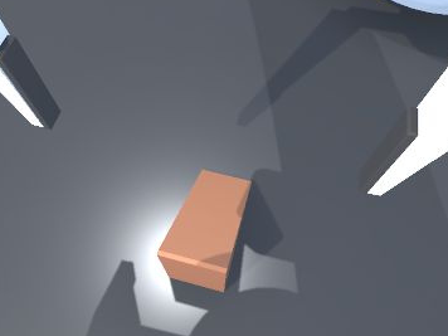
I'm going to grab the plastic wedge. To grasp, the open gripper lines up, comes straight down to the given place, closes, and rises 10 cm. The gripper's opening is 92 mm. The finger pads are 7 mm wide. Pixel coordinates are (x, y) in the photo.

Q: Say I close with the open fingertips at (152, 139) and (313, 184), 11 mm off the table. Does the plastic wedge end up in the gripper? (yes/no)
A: no
